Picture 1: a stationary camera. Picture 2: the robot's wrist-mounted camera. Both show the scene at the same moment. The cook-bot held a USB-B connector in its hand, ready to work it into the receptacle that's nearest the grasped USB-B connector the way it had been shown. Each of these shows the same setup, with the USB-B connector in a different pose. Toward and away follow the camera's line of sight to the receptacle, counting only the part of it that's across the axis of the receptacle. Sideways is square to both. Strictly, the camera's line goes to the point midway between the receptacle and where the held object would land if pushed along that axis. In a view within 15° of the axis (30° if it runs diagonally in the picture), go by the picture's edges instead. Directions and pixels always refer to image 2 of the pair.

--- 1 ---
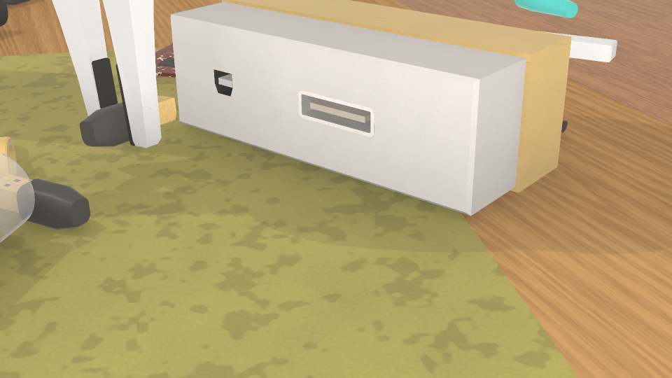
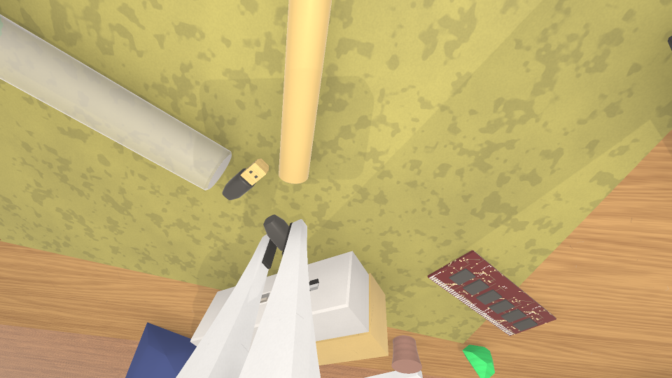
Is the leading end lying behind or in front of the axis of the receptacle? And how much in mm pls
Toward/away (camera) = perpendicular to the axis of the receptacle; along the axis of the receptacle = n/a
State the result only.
1 mm behind
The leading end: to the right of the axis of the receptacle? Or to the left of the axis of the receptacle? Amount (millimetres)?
5 mm right
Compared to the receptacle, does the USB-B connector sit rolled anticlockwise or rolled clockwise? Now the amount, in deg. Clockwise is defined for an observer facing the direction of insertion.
6° anticlockwise
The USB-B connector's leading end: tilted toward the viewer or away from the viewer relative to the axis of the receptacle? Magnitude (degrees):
0°
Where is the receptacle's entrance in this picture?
(312, 285)

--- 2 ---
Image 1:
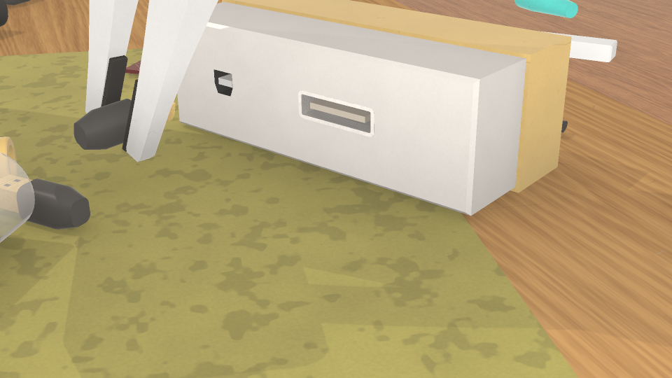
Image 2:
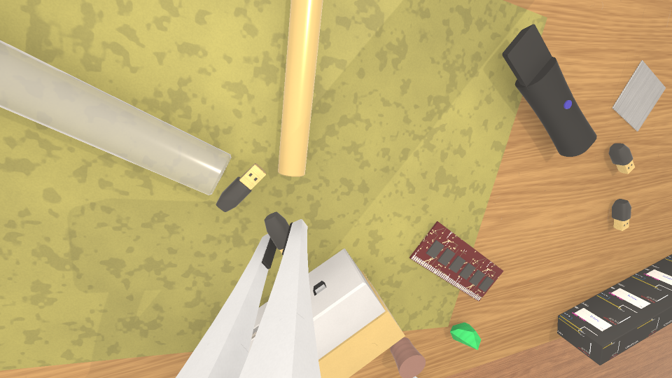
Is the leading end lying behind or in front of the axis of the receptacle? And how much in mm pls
1 mm behind
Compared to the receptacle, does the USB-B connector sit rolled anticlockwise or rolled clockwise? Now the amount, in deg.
20° clockwise
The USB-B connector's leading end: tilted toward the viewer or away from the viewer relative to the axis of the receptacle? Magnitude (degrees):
2° toward
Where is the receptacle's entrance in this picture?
(319, 287)

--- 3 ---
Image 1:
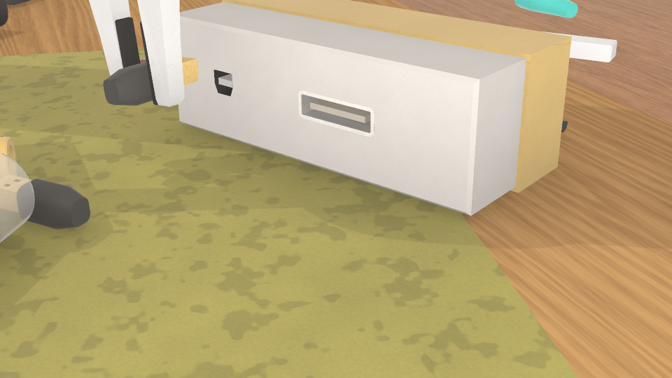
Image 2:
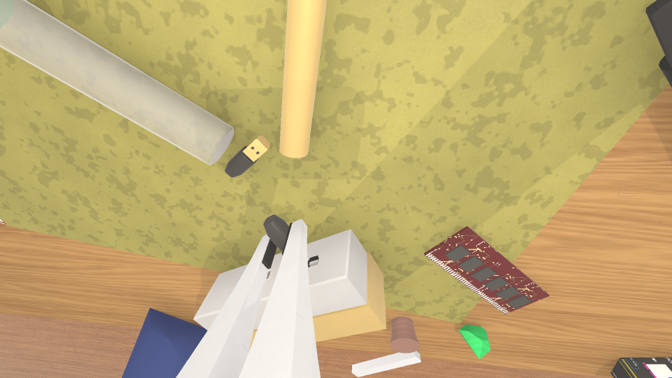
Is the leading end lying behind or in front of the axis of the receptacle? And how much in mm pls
7 mm in front
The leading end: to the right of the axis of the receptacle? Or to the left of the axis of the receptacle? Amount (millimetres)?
4 mm left
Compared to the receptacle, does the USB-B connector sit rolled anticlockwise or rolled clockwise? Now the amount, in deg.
6° anticlockwise
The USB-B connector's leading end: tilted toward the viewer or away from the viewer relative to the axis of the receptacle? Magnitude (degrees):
0°
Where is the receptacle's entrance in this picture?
(312, 261)

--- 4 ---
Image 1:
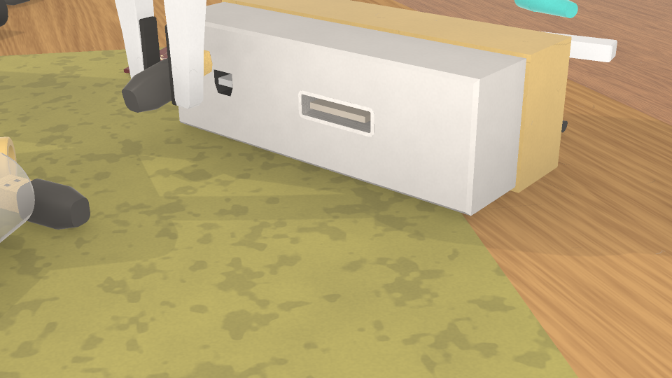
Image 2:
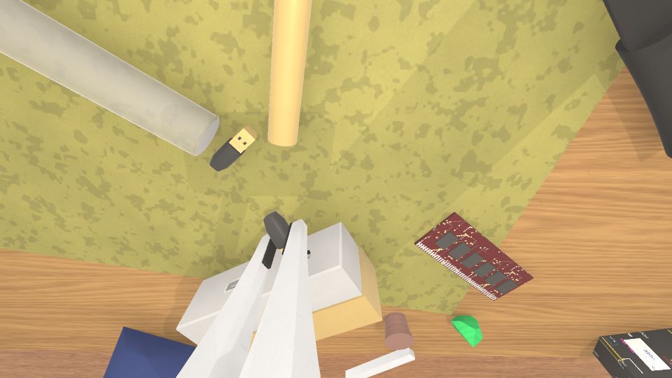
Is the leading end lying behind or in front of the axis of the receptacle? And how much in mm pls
8 mm in front
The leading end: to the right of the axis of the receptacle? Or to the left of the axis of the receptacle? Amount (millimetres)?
4 mm left
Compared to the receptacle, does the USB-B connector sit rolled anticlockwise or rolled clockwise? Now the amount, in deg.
0°
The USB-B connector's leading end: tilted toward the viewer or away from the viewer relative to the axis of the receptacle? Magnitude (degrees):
10° toward
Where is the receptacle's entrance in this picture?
(304, 256)

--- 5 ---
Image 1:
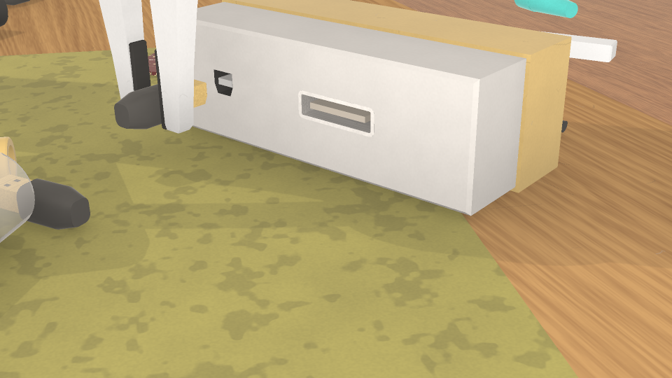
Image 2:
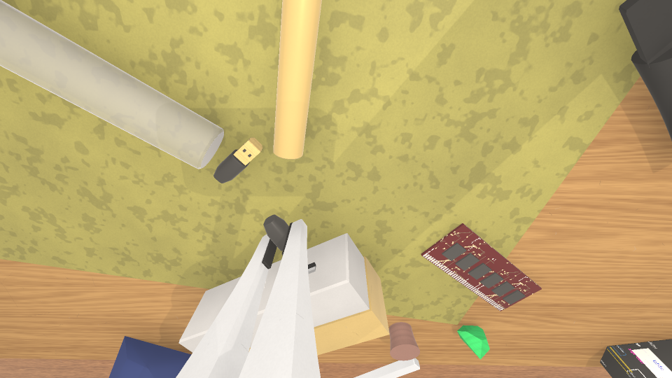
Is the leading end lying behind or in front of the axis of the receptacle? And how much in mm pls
0 mm
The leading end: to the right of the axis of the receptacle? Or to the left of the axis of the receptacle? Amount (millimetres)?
0 mm
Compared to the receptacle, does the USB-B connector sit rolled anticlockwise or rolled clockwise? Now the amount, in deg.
0°
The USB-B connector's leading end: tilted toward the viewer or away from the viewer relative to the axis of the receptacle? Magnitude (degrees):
0°
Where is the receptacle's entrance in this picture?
(309, 268)
